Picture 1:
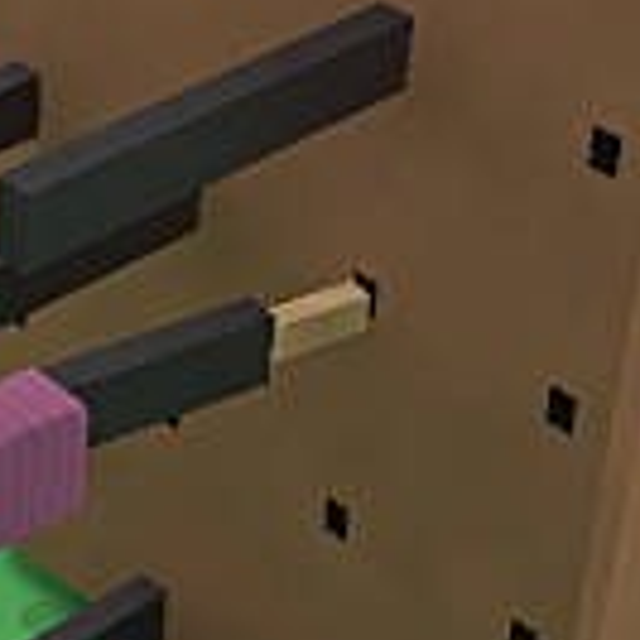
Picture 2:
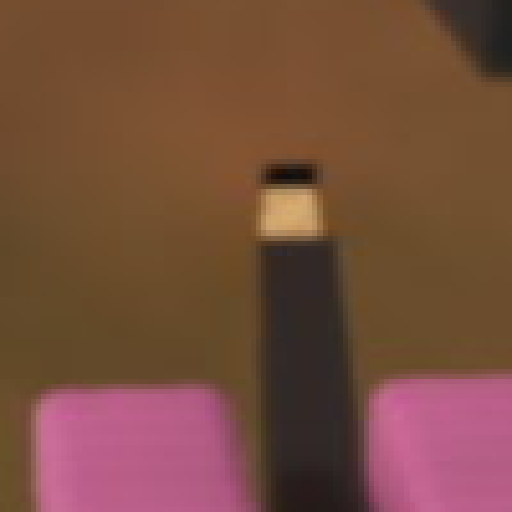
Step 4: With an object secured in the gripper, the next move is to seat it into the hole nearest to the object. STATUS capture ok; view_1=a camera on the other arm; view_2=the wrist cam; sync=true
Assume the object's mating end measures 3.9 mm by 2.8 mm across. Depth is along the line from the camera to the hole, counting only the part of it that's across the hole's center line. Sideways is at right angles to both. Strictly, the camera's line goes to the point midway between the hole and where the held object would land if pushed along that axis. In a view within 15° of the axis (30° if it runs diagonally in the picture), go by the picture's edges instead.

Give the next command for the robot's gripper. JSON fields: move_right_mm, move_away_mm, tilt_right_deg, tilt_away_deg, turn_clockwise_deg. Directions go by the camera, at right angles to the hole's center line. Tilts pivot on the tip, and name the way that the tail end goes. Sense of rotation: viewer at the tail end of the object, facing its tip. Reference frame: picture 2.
{"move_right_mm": 0.6, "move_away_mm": -1.0, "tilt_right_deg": 7, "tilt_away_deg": 5, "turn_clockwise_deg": 0}
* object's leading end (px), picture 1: (358, 305)
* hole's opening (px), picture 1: (363, 294)
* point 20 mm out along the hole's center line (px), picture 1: (215, 375)
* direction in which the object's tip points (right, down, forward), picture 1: [0.83, -0.23, 0.51]
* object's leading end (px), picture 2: (288, 220)
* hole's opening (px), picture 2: (289, 198)
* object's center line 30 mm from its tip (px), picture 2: (309, 458)
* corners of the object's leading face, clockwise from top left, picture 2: (263, 187), (314, 187), (313, 252), (262, 252)
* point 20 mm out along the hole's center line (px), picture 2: (366, 351)
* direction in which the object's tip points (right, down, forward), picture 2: [0.14, -0.37, 0.92]
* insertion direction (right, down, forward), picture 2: [-0.01, -0.39, 0.92]
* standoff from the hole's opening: 0 mm
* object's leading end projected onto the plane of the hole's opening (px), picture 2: (286, 217)
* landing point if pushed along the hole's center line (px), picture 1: (361, 303)

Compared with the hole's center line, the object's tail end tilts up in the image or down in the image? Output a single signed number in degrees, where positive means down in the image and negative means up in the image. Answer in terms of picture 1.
-7

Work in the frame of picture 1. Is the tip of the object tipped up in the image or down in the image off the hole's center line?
down
